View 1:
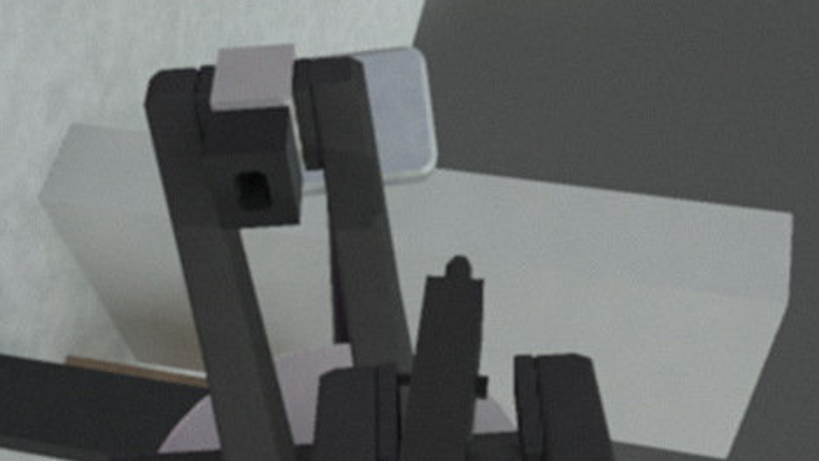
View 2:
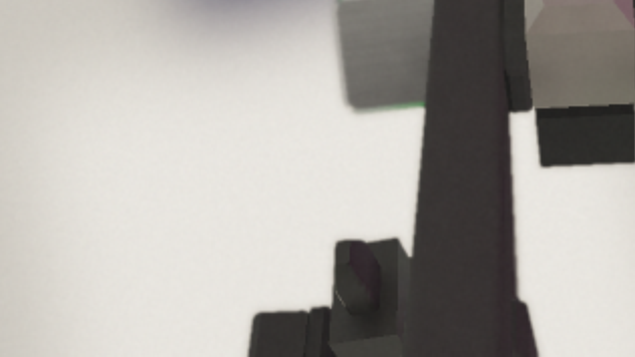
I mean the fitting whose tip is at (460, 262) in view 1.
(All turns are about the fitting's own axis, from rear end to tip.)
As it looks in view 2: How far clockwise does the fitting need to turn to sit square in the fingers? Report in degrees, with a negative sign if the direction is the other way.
2
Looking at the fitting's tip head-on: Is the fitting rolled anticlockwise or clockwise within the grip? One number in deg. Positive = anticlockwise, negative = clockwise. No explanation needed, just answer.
2
